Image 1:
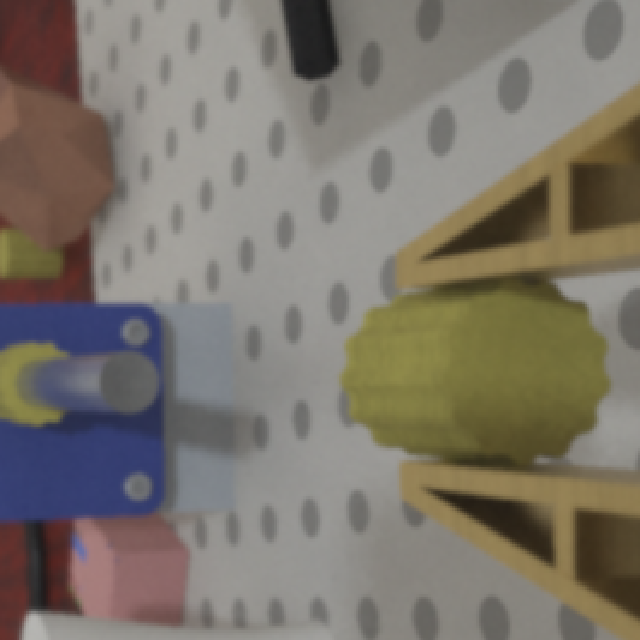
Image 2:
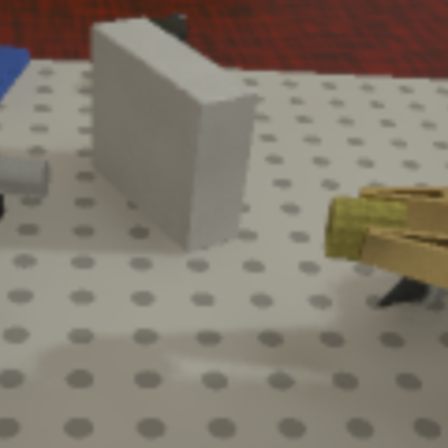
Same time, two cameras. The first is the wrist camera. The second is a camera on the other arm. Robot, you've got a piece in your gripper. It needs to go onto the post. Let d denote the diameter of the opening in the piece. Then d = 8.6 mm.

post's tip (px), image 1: (129, 382)
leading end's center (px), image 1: (415, 374)
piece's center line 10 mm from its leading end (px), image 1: (483, 372)
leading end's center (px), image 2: (329, 226)
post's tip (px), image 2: (46, 179)
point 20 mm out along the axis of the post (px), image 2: (135, 189)
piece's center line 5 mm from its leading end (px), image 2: (351, 229)
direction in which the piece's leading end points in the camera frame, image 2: [-0.99, -0.11, 0.01]
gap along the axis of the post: 64.4 mm
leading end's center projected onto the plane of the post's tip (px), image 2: (46, 194)
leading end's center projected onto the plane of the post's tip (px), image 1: (157, 379)
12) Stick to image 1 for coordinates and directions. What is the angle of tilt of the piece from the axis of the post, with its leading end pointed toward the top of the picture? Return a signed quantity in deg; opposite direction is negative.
0
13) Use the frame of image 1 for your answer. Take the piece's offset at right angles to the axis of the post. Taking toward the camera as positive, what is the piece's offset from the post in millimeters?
-4.0 mm
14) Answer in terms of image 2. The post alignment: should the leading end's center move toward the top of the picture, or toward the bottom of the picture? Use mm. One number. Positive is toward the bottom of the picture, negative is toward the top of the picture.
-3.3
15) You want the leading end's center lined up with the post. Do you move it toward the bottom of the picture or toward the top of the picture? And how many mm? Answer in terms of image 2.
3.3 mm up
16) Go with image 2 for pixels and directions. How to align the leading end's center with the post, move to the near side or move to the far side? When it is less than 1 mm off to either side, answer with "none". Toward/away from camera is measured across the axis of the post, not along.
near side
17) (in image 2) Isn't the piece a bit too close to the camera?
No
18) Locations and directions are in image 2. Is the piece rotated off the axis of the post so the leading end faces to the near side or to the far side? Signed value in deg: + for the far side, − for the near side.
0
